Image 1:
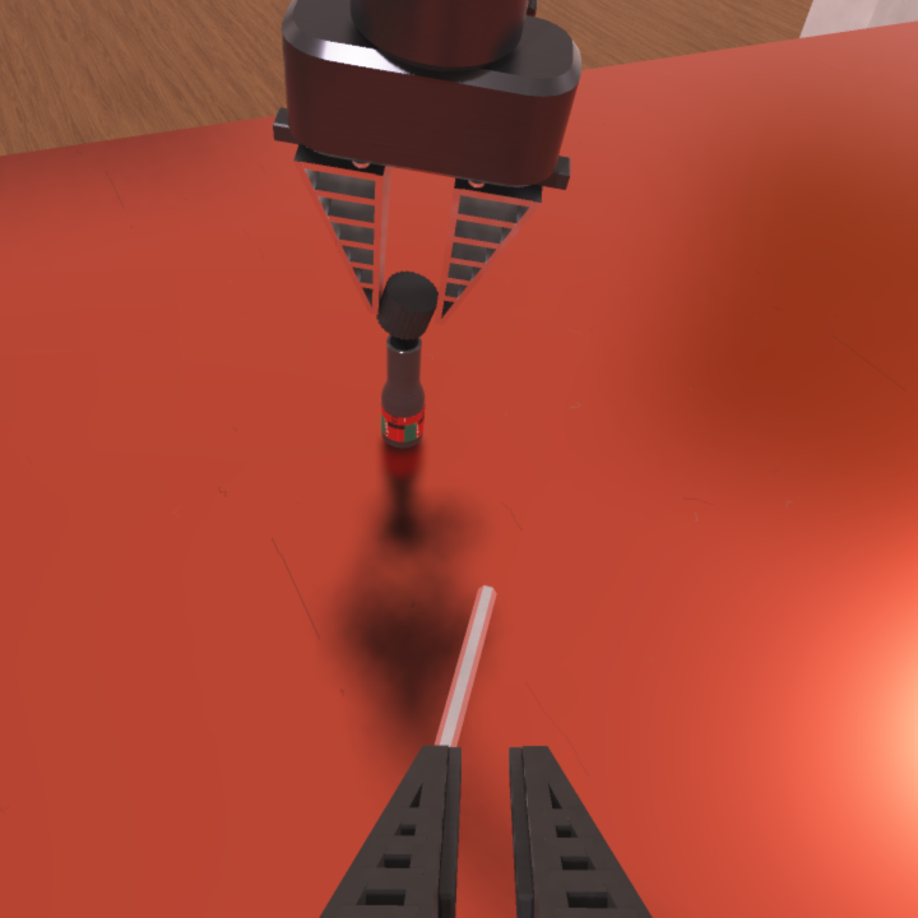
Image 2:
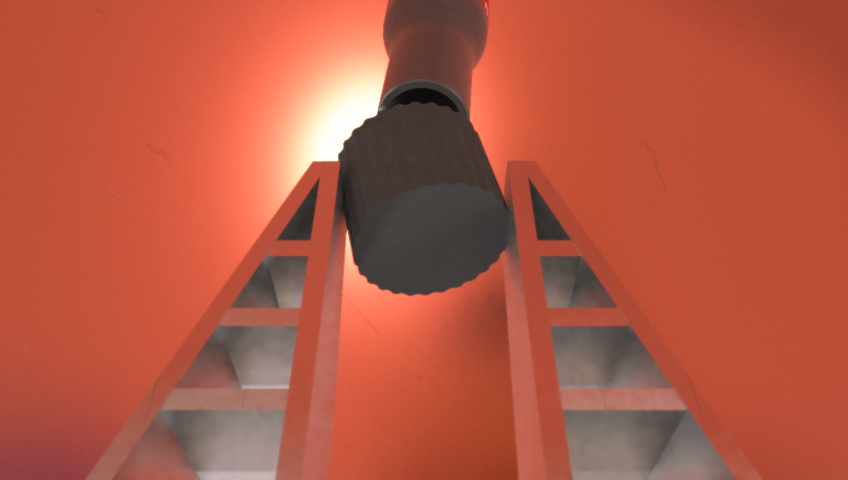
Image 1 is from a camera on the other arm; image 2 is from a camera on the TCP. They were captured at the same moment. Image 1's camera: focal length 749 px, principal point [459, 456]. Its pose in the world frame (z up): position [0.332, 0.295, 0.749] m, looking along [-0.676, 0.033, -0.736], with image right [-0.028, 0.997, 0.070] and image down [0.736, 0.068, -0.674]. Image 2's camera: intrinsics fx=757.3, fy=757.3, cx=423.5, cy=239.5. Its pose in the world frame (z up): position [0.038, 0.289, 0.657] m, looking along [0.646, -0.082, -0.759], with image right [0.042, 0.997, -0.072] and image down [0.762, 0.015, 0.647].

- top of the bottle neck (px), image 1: [404, 341]
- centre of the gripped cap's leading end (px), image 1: [401, 319]
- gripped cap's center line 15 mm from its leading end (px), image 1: [412, 292]
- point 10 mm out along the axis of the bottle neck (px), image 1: [404, 320]
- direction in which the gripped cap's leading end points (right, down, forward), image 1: [-0.33, 0.53, 0.78]
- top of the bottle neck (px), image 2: [422, 122]
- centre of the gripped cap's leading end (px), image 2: [409, 162]
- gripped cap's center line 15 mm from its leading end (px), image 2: [432, 240]
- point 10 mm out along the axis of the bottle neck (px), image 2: [417, 159]
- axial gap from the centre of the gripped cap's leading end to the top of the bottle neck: 1.06 cm
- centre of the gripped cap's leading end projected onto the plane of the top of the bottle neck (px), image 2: [415, 122]
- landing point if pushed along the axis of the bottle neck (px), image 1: [401, 341]

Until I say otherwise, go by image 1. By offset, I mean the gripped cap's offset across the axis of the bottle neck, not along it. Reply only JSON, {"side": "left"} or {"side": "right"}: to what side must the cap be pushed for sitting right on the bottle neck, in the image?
{"side": "right"}

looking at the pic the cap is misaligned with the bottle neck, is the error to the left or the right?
to the left

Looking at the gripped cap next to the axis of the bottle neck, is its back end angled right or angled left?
right

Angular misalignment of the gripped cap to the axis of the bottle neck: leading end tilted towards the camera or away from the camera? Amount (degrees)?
away, 9°

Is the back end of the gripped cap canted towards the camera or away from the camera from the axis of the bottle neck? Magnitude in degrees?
towards, 9°

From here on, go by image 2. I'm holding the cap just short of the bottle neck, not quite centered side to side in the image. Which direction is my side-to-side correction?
Rightward.
